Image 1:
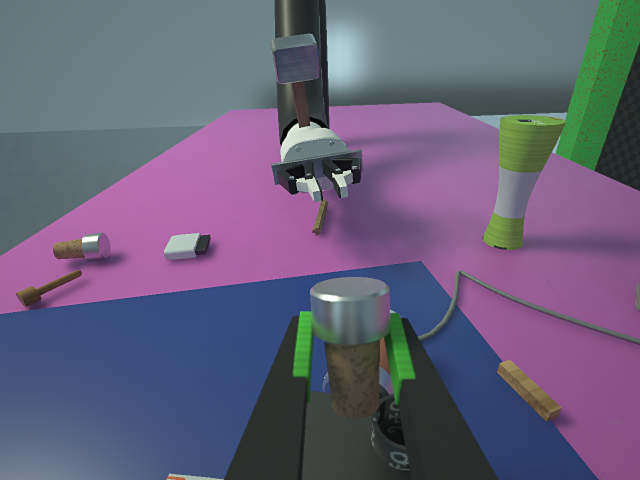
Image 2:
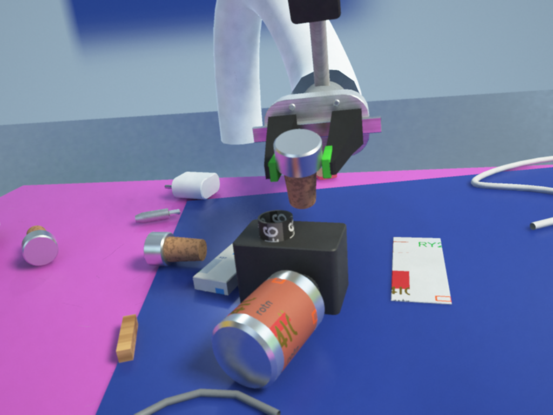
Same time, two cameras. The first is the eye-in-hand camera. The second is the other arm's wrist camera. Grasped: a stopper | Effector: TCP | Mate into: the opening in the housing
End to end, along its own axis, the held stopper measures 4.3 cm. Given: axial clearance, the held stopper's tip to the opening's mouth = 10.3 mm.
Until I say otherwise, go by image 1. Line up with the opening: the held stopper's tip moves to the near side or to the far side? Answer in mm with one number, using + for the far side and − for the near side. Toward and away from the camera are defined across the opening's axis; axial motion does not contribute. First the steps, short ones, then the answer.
Image 1: tip at (355, 404), opening at (402, 419)
Image 2: tip at (302, 200), opening at (275, 216)
Let g be the gap along the axis, d the offset away from image 1's camera, and s the offset to the right in image 1
s ≈ -17.3 mm
In image 1 it looks 1.0 mm out along the axis: 0.57 g + 0.81 d + 0.08 s = 1.0
In image 2 it looks 8.5 mm out along the axis: 0.92 g - 0.35 d + 0.14 s = 8.5
Solving: g = 10.2 mm, d = -4.3 mm
Answer: +4.3
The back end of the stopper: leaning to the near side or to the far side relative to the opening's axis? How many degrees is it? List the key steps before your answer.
If it were straight, the stopper would be seen about 36° from end-on
It's seen about 57° from end-on
Its back end leans 57 - 36 = 21° to the far side, so its tip points to the near side
Answer: Far side, 21°
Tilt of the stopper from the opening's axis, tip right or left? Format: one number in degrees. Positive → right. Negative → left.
+6
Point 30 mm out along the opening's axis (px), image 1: (410, 362)
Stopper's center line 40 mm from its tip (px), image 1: (349, 295)
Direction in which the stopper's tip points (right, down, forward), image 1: [0.06, 0.99, 0.13]
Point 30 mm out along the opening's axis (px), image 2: (270, 170)
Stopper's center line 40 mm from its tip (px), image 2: (297, 146)
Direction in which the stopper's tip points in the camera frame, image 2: [0.10, 0.74, 0.67]
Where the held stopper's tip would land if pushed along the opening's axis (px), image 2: (303, 215)
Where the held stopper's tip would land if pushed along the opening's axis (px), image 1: (354, 422)
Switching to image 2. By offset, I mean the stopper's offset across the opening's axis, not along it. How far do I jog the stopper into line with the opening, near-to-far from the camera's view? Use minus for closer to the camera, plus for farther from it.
+2.0 mm
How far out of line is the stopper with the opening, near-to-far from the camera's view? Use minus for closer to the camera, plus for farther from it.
-2.0 mm
